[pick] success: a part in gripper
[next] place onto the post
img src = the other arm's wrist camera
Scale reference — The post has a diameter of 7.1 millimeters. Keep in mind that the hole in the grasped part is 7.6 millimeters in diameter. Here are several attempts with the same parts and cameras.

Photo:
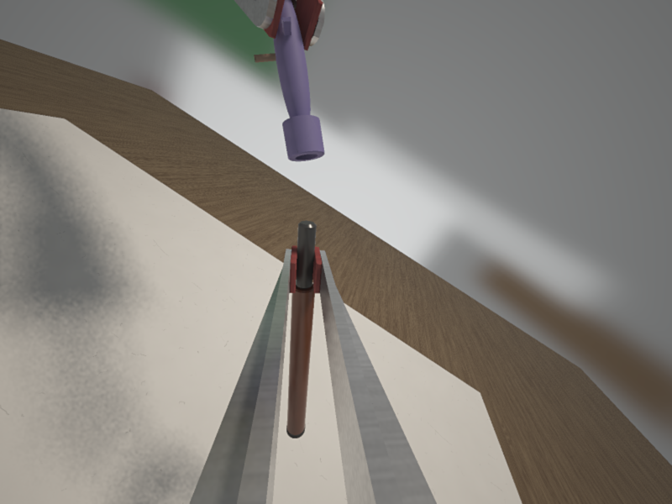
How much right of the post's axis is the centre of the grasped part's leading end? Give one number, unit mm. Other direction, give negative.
-1.5
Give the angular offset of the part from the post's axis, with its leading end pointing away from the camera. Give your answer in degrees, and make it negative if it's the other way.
-16
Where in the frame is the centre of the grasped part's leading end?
(306,157)
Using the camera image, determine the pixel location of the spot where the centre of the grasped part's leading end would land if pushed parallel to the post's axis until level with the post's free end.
(303,226)

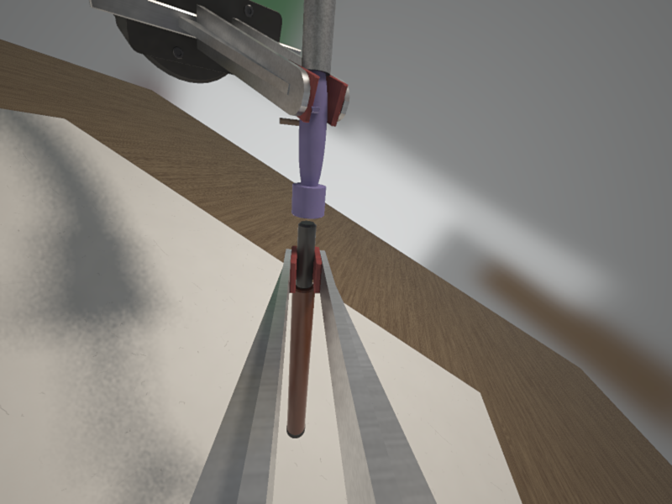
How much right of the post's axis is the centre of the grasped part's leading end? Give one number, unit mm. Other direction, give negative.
0.0
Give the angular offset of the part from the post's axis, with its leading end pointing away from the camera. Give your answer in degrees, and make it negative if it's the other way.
0
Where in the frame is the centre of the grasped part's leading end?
(307,214)
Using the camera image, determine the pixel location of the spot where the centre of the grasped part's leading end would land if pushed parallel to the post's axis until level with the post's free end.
(307,222)

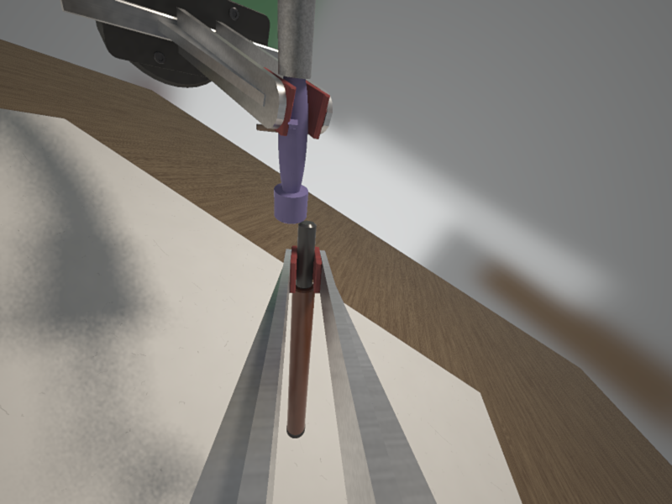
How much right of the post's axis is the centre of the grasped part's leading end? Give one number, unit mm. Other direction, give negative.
-6.6
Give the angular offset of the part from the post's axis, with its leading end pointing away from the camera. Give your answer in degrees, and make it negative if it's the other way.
16
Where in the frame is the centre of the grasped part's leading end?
(290,215)
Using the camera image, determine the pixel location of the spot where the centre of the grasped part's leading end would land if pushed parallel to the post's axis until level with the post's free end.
(290,219)

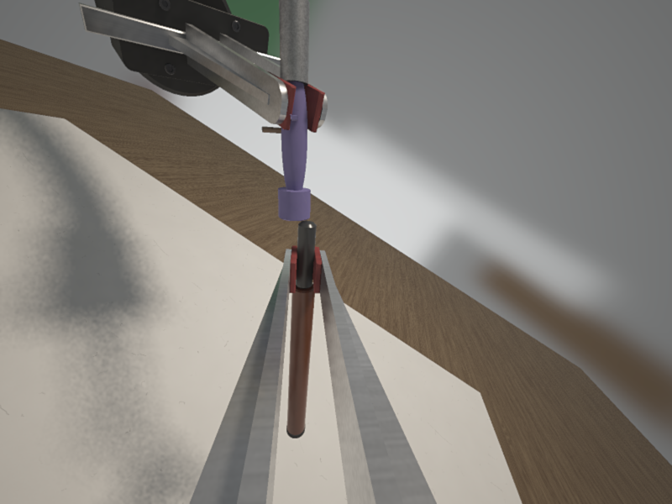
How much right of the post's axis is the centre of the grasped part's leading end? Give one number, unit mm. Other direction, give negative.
-5.1
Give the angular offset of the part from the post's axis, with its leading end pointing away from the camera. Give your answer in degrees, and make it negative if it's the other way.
-1
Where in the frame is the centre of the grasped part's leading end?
(294,217)
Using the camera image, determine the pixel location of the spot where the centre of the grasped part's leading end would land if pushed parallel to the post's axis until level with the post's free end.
(294,218)

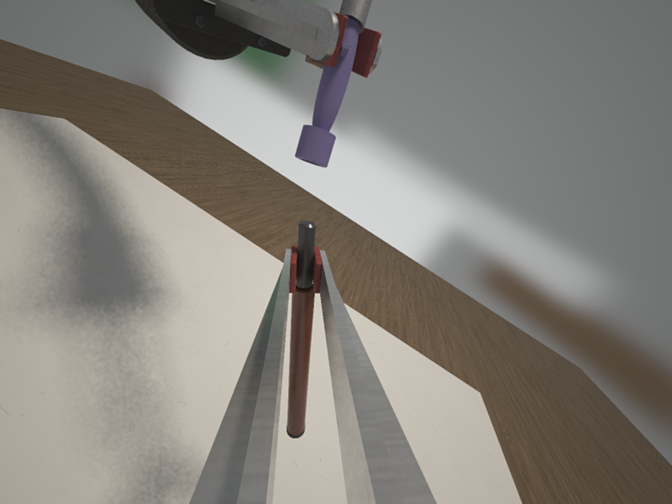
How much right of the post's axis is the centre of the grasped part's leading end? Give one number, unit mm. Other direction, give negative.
0.0
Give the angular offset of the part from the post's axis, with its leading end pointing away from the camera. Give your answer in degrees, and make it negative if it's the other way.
-10
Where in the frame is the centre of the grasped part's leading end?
(310,162)
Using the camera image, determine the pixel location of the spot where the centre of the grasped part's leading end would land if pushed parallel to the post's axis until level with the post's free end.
(307,220)

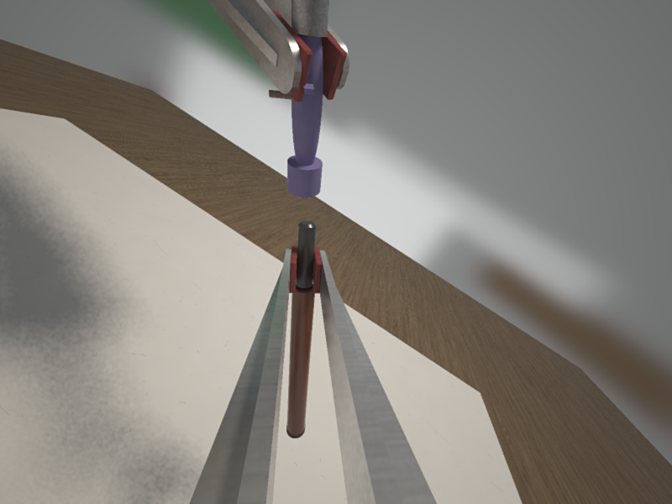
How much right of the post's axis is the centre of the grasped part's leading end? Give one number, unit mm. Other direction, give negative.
-1.9
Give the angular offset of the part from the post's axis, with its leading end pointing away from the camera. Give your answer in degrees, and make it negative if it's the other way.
20
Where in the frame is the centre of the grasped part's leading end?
(304,189)
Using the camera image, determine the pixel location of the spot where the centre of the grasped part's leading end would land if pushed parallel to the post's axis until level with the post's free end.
(302,220)

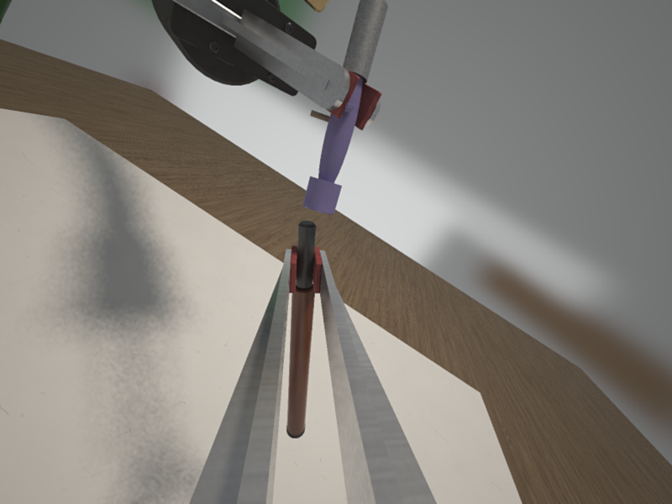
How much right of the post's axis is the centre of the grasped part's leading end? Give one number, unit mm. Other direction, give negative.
3.8
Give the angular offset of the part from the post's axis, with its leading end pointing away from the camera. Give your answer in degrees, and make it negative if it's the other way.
-7
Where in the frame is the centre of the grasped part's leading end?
(318,209)
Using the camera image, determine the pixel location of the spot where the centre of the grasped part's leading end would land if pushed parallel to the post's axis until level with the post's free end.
(317,223)

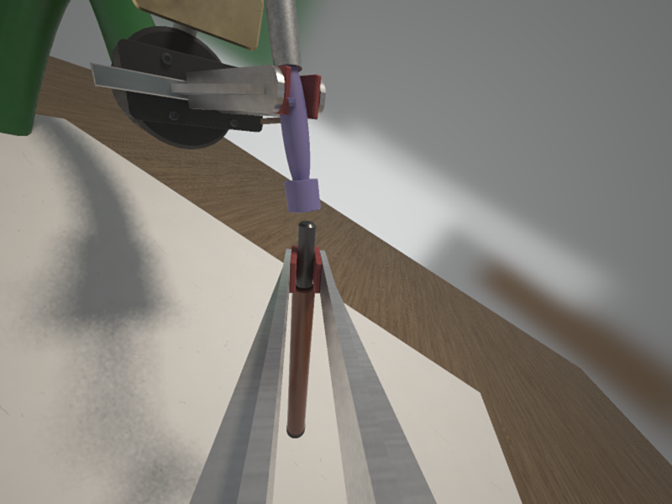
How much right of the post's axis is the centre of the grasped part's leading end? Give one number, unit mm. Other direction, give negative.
-1.3
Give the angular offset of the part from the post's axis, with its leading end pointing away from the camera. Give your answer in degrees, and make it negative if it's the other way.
-6
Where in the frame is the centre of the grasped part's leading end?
(304,209)
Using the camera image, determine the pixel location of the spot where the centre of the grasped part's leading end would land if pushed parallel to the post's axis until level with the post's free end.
(303,222)
